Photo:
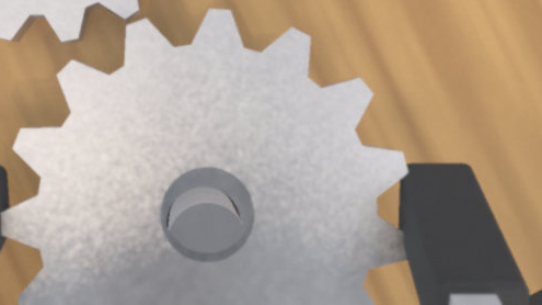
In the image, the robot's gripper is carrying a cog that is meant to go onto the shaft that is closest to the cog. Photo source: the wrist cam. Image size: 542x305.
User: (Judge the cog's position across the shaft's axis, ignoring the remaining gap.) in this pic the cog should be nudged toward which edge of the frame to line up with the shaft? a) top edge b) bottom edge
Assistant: b
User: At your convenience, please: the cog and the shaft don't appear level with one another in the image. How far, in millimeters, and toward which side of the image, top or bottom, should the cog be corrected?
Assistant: Toward the bottom, 5.1 mm
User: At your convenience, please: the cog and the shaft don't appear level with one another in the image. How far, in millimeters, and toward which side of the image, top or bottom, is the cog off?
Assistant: Toward the top, 5.1 mm
